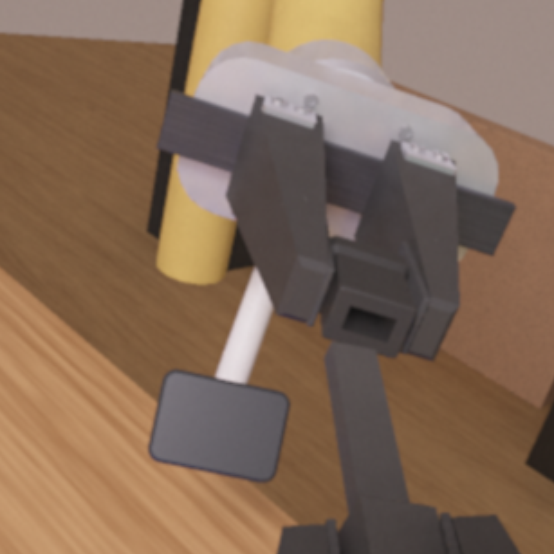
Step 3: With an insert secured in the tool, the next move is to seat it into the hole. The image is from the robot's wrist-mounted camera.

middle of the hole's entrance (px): (369,324)
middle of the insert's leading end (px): (349,353)
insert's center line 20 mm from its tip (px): (363,427)
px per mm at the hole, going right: 4.7
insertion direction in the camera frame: [0.02, -0.46, 0.89]
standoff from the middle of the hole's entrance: 12 mm
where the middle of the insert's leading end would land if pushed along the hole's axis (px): (346,329)
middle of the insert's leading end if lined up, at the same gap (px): (374,348)
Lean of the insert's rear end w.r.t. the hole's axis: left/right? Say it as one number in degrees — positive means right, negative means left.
1
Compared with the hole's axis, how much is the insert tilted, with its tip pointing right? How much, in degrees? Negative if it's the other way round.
-1
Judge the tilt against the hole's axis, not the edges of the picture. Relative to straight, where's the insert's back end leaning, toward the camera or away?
It's leaning away from the camera.
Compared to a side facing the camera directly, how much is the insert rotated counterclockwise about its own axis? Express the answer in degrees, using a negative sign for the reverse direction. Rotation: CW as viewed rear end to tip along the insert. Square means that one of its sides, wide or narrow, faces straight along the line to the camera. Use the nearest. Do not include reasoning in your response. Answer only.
-30
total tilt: 17°
